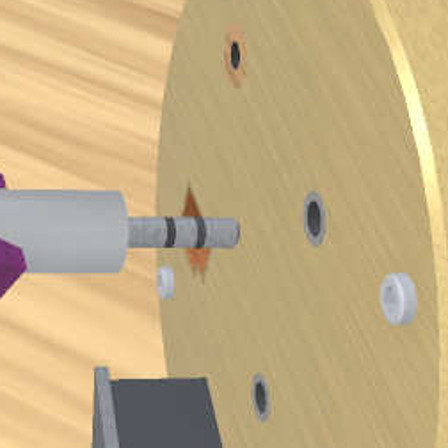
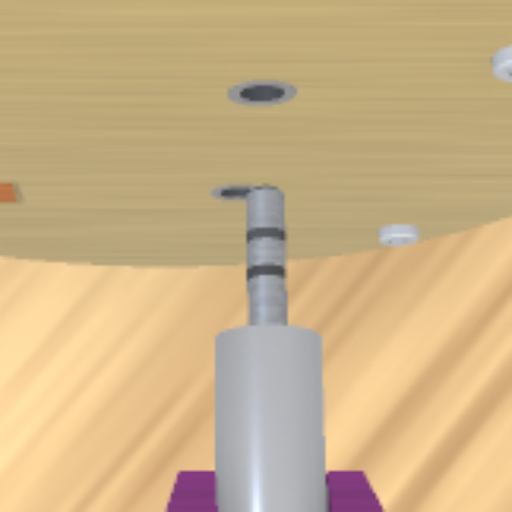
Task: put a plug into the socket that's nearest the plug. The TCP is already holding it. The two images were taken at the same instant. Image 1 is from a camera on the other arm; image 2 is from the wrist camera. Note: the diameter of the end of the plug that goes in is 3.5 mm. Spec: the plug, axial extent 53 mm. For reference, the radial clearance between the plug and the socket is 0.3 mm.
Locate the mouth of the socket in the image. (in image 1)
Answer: (314, 218)
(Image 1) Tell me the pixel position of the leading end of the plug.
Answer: (236, 233)
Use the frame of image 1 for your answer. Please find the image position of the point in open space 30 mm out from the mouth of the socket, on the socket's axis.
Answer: (54, 234)
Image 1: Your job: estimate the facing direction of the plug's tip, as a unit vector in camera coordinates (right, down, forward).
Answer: [0.99, 0.00, 0.15]
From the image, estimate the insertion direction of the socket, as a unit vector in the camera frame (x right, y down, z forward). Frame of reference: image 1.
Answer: [0.99, -0.06, 0.11]
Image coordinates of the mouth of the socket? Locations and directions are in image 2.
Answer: (262, 93)
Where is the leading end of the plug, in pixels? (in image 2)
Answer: (265, 190)
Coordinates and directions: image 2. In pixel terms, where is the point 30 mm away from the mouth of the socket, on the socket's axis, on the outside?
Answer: (270, 419)
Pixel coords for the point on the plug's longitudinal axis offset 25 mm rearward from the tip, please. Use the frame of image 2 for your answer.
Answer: (270, 464)
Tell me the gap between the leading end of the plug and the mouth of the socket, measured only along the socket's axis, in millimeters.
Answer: 9.0 mm
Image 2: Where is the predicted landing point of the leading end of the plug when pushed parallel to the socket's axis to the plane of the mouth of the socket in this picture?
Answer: (262, 98)
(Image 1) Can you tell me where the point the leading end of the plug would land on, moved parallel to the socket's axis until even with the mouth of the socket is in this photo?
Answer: (312, 228)
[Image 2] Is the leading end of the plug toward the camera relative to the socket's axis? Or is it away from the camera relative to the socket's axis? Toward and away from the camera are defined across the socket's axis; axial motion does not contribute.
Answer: away
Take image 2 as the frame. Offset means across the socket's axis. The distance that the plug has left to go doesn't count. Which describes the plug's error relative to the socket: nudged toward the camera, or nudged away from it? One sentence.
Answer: It's nudged away from the camera.
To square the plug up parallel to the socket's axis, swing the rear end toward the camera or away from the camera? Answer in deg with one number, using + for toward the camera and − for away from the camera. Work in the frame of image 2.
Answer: -5
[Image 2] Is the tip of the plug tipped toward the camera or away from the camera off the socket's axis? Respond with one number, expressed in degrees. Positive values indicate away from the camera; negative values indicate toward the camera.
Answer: 5
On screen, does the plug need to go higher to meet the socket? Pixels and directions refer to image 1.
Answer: Yes
